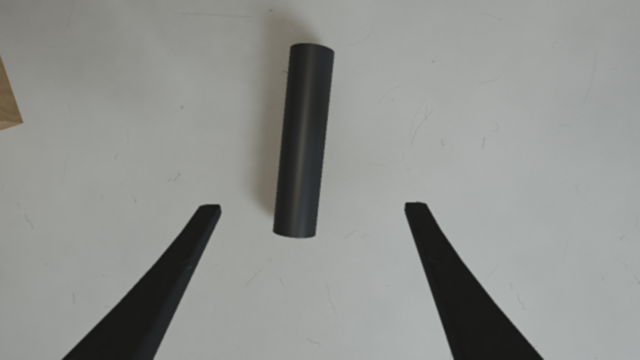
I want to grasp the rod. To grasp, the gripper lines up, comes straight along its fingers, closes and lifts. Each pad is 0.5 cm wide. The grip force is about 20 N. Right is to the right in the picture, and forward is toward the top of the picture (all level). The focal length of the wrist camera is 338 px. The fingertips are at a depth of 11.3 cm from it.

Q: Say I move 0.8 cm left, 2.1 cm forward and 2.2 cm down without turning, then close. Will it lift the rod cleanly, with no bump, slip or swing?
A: No.

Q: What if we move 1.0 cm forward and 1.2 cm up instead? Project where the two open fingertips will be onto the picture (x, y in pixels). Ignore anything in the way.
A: (207, 181) and (414, 178)

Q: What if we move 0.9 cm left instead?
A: (195, 208) and (377, 206)

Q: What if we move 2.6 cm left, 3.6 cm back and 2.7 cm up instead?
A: (93, 357) and (324, 358)

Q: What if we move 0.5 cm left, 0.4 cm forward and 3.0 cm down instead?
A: (232, 189) and (376, 187)

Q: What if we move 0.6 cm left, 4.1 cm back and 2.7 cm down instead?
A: (229, 294) and (374, 294)

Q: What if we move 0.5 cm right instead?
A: (235, 209) and (418, 207)

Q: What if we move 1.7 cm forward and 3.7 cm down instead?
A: (247, 157) and (386, 155)
